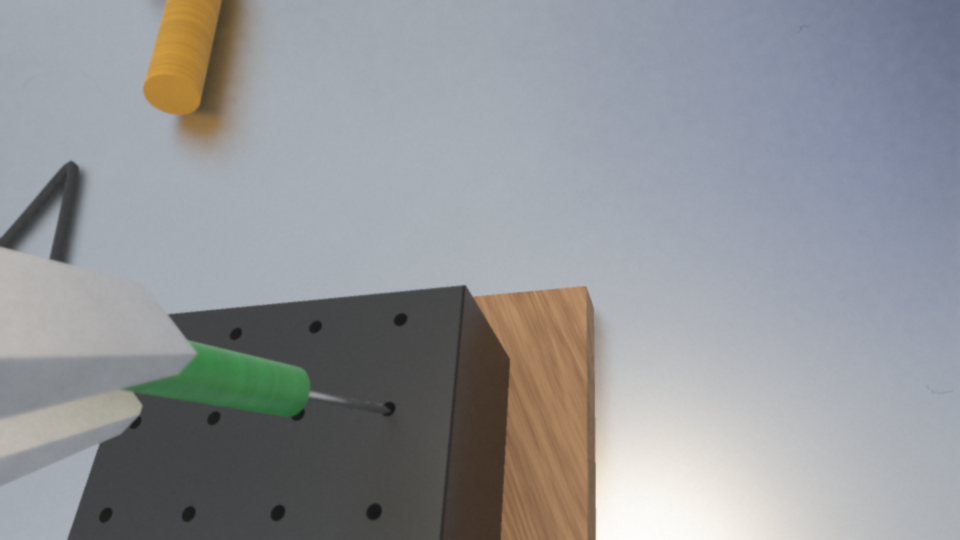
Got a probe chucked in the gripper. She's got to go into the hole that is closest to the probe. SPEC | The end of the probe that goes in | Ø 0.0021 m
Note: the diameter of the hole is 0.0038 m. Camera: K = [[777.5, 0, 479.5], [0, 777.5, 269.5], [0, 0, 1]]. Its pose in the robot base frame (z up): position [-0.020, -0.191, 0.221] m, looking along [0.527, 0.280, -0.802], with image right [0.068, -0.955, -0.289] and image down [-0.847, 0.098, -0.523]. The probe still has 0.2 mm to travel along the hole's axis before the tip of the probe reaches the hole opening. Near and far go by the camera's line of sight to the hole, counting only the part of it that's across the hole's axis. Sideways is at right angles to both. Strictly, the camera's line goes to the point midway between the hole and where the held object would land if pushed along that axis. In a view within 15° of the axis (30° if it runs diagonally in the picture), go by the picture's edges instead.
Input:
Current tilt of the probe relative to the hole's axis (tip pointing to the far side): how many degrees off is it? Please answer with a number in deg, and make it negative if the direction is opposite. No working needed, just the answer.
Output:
-0.7

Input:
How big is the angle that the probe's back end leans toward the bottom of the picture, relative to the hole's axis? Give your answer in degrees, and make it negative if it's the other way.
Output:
19.3

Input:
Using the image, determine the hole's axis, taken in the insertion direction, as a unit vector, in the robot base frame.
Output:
[0.00, 0.00, -1.00]

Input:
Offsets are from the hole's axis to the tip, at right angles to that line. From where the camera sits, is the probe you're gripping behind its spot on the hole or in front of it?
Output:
In front

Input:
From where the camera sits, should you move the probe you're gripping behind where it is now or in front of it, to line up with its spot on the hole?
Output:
Behind

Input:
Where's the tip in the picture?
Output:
(390, 411)

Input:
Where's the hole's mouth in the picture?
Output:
(388, 409)

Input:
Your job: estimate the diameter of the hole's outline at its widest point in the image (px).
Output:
16

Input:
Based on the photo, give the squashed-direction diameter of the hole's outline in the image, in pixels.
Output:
13

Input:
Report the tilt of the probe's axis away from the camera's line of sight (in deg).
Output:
37.7

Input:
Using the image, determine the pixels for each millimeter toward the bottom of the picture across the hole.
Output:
4.3

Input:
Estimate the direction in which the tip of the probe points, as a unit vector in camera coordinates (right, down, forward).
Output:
[0.51, 0.27, 0.82]

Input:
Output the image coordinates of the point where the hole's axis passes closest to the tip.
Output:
(387, 408)

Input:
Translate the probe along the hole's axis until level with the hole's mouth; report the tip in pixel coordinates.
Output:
(390, 411)

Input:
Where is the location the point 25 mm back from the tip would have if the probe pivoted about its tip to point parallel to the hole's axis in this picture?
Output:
(344, 365)
